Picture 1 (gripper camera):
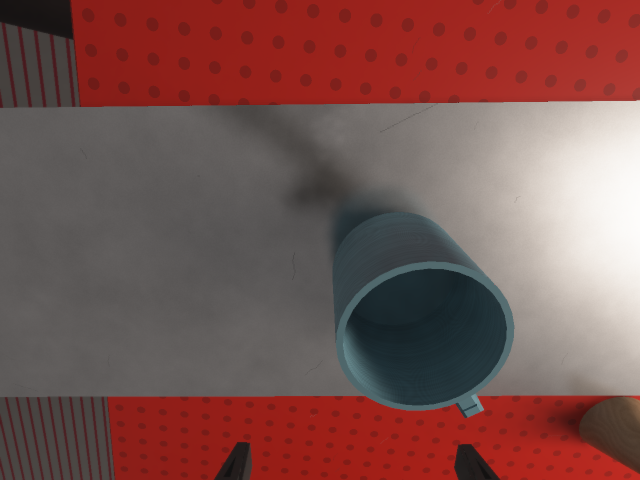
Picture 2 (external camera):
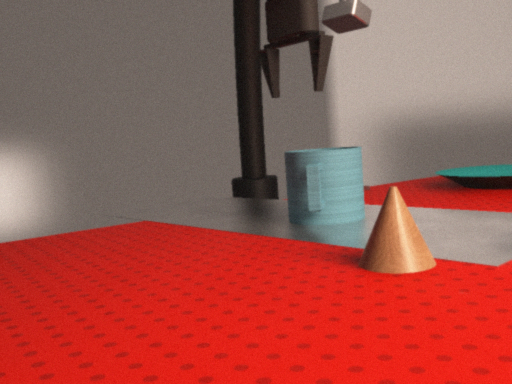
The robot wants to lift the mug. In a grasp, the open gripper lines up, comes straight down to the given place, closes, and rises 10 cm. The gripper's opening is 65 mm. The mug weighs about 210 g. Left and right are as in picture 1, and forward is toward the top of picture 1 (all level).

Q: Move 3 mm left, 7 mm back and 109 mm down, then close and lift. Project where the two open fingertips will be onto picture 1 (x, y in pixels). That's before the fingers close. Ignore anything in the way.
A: [280, 301] and [388, 301]

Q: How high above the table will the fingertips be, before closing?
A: 34 mm

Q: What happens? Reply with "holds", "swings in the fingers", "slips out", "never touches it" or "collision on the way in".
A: holds
